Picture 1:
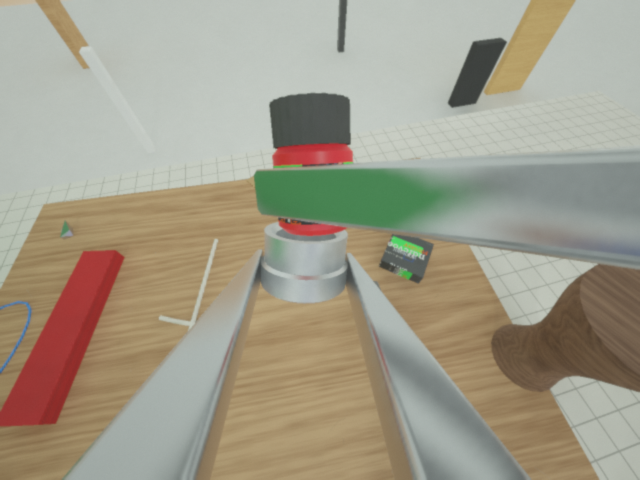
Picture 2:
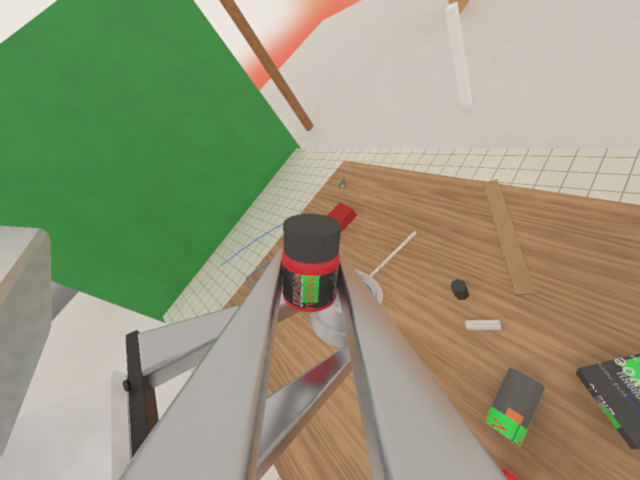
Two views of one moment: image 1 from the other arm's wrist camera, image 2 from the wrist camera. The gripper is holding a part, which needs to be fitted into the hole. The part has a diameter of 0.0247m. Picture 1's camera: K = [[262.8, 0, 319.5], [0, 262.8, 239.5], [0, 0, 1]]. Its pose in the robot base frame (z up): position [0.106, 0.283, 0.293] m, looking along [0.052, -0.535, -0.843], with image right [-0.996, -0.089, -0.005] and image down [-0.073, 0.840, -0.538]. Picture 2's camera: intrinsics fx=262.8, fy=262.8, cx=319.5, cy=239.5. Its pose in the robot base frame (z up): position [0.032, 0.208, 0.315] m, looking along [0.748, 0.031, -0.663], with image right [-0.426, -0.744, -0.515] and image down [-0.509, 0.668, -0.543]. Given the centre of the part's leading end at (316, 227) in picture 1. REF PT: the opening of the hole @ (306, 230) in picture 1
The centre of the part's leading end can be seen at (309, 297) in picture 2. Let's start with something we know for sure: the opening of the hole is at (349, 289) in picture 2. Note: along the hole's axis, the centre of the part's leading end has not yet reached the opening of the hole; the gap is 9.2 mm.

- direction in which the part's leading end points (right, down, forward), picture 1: [0.05, 0.96, 0.28]
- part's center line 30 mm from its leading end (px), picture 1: (311, 129)

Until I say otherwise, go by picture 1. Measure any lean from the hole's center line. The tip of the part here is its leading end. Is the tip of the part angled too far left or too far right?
Too far right
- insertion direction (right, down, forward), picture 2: [-0.09, 0.84, 0.54]
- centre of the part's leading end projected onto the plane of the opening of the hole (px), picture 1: (314, 253)
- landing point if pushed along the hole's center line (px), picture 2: (308, 310)
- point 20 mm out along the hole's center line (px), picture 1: (308, 184)

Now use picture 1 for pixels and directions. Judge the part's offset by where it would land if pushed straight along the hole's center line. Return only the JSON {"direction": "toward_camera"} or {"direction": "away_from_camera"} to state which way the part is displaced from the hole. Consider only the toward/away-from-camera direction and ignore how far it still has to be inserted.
{"direction": "toward_camera"}

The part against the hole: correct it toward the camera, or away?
away
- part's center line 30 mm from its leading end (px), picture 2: (311, 239)

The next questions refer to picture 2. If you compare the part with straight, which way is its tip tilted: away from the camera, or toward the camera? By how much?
Toward the camera, 6 degrees

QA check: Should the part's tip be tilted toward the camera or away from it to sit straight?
The tip should be tilted 6° away from the camera.

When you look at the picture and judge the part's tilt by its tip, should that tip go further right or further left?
The tip should go further left.
